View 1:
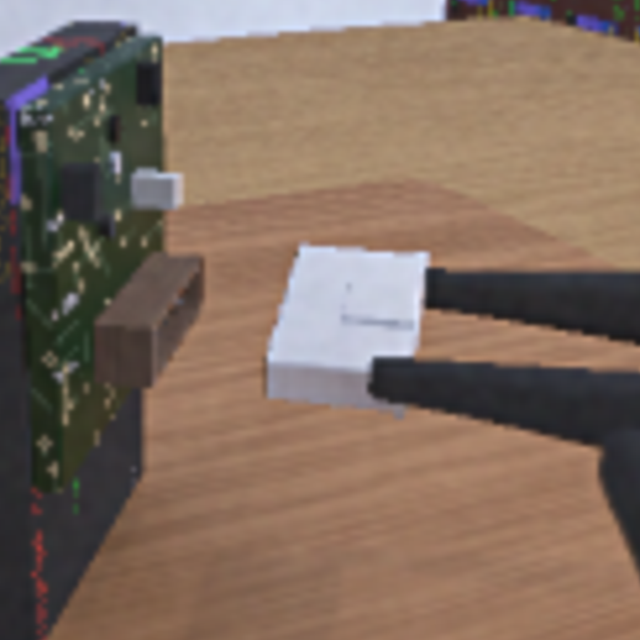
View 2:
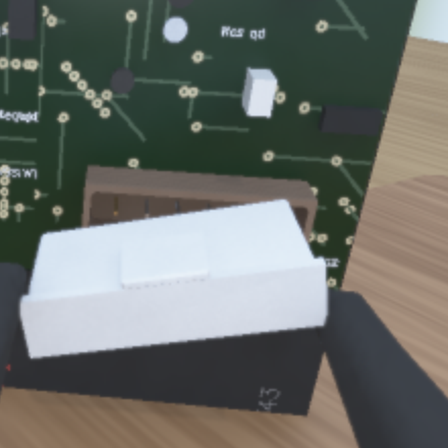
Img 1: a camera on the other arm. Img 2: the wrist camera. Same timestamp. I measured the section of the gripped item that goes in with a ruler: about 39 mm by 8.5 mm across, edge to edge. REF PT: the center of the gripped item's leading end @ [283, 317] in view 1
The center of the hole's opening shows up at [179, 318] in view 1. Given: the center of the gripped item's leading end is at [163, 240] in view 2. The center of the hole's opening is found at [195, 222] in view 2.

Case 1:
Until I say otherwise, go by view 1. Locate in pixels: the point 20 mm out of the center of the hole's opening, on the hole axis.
[281, 328]
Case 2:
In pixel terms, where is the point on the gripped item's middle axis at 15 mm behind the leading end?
[364, 325]
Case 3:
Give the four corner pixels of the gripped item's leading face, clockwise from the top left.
[300, 243], [300, 280], [265, 399], [264, 360]
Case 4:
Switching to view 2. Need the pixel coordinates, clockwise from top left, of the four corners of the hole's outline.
[91, 191], [309, 207], [299, 253], [87, 236]
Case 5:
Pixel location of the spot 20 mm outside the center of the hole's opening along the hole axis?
[203, 268]
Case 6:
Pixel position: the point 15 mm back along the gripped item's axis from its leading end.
[167, 282]
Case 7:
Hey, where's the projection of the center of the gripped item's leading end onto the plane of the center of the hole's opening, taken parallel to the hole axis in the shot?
[159, 194]
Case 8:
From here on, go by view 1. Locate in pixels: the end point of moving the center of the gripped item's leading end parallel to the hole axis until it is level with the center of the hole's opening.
[170, 306]
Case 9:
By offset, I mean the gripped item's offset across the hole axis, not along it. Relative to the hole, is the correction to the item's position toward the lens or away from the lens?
Away from the lens
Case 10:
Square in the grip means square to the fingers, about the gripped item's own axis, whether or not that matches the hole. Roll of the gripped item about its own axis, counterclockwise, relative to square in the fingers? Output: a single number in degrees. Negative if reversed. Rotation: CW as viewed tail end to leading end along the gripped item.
14
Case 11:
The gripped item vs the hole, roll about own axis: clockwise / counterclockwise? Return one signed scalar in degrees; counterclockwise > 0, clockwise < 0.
14
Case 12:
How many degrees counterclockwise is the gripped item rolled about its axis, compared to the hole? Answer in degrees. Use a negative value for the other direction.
14
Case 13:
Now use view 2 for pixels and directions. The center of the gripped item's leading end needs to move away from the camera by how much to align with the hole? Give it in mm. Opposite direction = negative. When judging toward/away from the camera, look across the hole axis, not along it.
6.7
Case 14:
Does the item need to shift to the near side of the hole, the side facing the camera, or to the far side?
far
